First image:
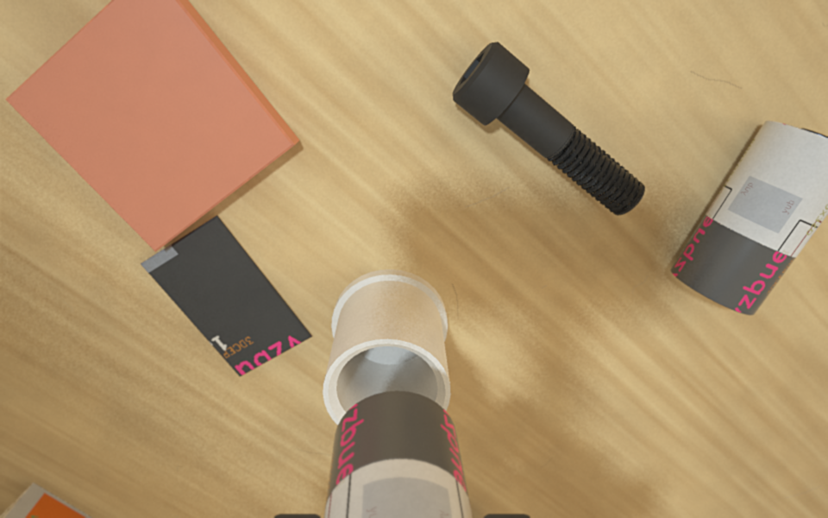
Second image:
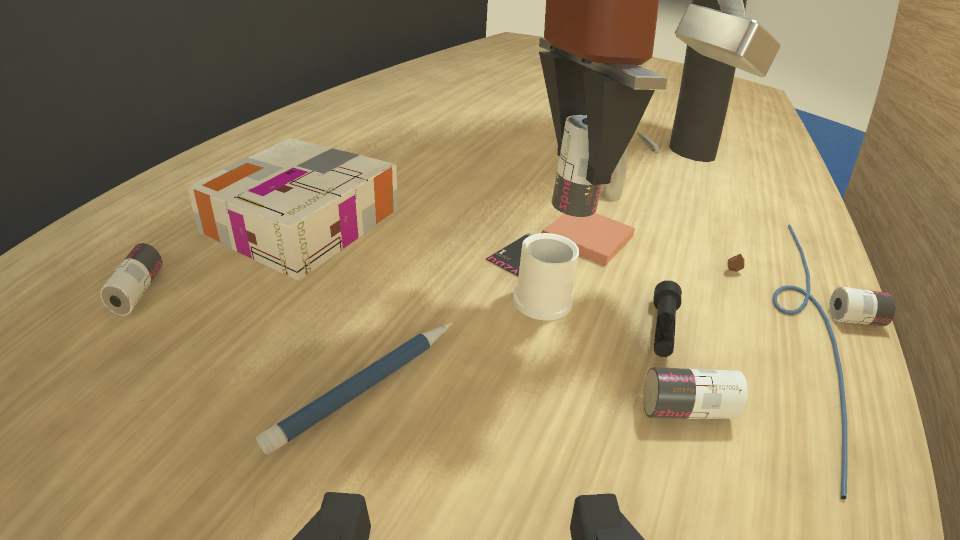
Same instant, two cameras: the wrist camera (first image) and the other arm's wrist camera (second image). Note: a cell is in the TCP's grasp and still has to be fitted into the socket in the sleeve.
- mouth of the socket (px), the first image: [386, 394]
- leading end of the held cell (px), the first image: [395, 441]
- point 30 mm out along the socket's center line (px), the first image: [383, 479]
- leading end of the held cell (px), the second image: [573, 205]
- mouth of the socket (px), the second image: [550, 248]
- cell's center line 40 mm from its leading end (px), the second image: [587, 140]
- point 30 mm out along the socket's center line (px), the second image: [557, 203]
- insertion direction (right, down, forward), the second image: [-0.05, 0.82, 0.57]
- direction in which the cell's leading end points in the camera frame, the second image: [-0.09, 0.80, 0.59]
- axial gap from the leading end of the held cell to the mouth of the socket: 29 mm
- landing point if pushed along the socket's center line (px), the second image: [566, 248]
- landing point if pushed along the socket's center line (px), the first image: [396, 364]

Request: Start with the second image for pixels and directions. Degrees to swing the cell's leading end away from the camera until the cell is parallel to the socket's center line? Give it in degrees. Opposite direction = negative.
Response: -1

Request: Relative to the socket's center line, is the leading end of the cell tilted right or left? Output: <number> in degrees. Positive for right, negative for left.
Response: -2

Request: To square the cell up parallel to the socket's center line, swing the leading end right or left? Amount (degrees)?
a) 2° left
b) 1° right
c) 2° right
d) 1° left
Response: c

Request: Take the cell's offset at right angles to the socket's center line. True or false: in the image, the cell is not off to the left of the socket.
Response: True

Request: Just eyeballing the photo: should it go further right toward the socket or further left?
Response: It should go further left.

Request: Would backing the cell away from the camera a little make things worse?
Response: Yes

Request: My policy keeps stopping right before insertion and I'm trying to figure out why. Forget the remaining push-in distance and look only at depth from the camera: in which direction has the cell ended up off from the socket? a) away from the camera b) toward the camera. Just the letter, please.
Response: a

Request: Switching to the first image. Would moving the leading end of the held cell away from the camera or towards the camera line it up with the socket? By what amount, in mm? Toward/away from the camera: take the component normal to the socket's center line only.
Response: away, 9 mm

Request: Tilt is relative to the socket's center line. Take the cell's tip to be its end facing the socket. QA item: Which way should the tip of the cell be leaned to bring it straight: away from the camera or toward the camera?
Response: The tip should be leaned 2° toward the camera.
